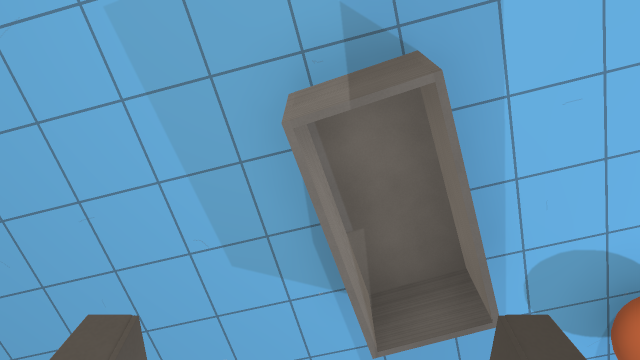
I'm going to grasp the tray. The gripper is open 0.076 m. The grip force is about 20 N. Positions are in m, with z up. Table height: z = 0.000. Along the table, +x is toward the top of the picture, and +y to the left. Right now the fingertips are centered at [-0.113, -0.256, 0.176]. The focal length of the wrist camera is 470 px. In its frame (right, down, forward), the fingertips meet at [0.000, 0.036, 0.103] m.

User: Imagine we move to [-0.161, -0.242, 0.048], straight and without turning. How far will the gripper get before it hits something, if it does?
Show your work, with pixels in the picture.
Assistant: Path of the gripper's tip: [318, 346] to [291, 235]
Height above the table: 0.176 m to 0.048 m
Nothing is in the way.
Answer: All the way

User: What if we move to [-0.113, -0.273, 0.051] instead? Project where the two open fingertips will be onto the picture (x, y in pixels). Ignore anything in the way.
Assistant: [273, 148] and [437, 148]

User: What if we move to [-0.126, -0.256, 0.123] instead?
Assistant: [204, 259] and [432, 259]

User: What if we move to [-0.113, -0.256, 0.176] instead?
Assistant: [144, 347] and [492, 347]

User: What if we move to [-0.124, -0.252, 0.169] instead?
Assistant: [146, 358] and [458, 358]

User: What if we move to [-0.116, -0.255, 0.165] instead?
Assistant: [158, 321] and [470, 321]
